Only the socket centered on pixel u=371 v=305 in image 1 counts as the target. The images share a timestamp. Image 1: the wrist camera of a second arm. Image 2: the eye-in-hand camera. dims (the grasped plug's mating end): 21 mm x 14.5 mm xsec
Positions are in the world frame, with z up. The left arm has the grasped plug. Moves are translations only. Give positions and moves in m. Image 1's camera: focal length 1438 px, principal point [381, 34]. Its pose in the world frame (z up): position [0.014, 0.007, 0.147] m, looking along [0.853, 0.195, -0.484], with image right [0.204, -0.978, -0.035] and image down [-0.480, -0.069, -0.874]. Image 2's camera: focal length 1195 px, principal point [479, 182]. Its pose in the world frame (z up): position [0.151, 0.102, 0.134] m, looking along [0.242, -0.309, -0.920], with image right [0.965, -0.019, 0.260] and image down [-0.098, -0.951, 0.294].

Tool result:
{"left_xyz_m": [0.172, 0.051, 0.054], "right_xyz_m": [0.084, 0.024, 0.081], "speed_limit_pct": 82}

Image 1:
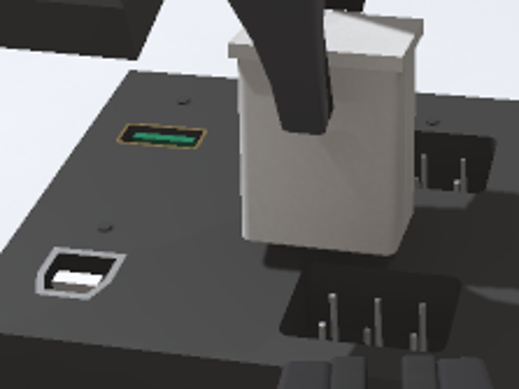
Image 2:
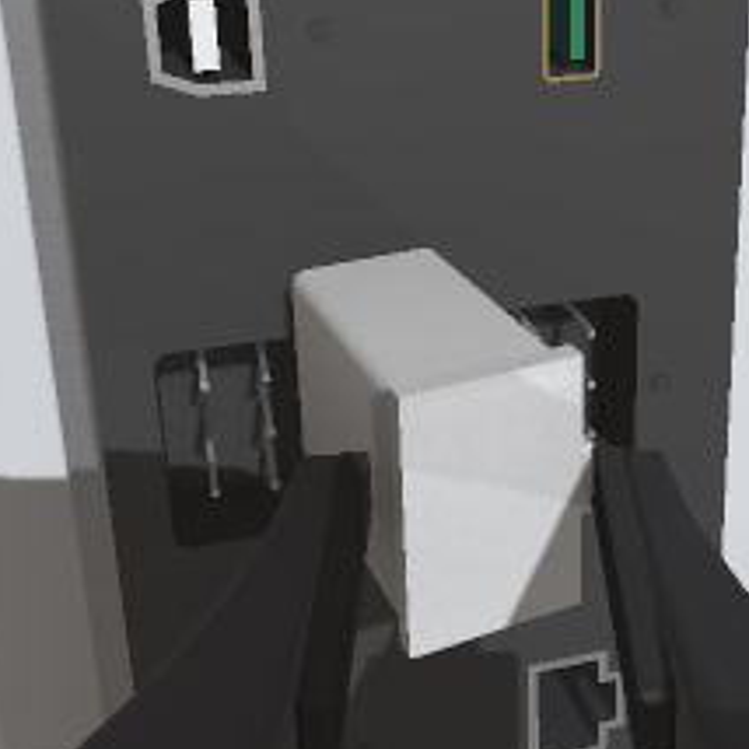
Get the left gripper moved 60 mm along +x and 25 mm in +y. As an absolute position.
[0.232, 0.076, 0.054]

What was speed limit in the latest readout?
82%
